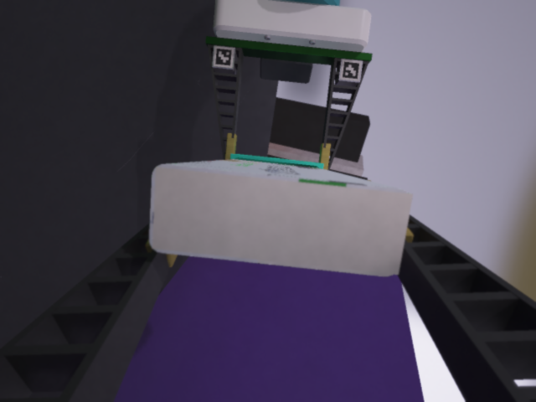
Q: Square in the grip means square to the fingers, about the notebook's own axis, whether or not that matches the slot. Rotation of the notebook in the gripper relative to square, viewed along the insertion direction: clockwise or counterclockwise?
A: Clockwise
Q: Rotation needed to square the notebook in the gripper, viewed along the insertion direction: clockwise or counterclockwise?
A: Counterclockwise
